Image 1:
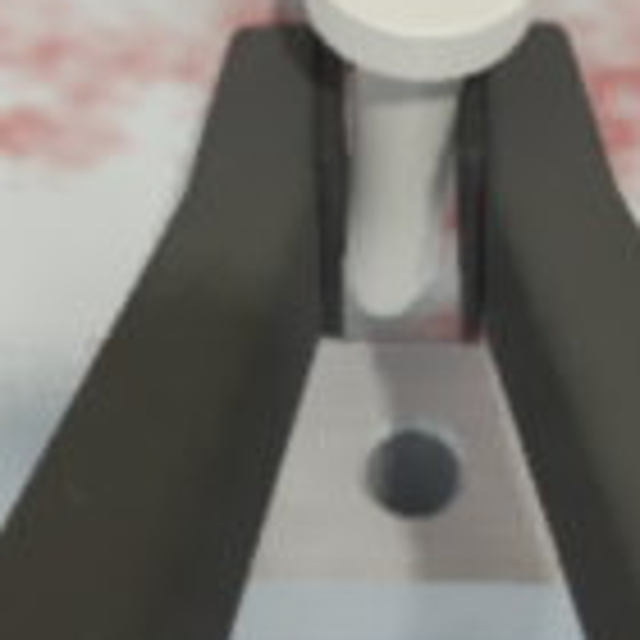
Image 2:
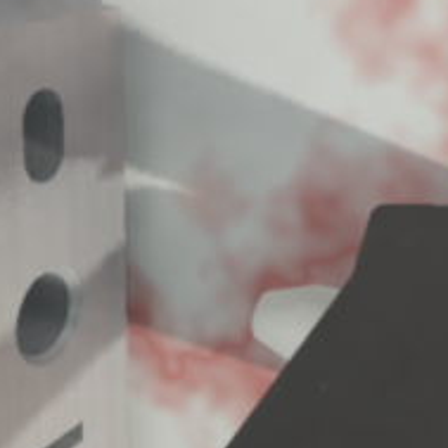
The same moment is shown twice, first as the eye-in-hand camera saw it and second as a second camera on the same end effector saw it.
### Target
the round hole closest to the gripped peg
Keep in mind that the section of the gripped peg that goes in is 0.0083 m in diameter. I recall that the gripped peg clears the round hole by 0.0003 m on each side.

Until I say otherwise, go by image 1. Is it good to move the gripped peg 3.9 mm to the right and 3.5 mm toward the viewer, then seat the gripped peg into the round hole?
Yes. It's already straight, so go ahead.
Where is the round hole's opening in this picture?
(413,467)
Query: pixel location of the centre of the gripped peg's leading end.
(384,292)
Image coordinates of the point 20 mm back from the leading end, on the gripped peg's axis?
(400,151)
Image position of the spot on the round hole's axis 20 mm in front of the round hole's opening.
(424,350)
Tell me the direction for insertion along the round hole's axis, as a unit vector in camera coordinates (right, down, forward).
[-0.04, 0.72, 0.70]
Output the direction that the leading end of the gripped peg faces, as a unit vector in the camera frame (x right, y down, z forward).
[-0.06, 0.72, 0.69]
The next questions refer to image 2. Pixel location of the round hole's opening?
(50,315)
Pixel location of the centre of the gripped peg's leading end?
(263,314)
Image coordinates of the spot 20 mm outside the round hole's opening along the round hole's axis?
(217,354)
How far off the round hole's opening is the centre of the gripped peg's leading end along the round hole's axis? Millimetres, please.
23.1 mm
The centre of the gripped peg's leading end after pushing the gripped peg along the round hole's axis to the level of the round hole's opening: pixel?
(72,272)
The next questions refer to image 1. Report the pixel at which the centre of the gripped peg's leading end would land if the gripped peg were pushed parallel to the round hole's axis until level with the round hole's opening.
(375,430)
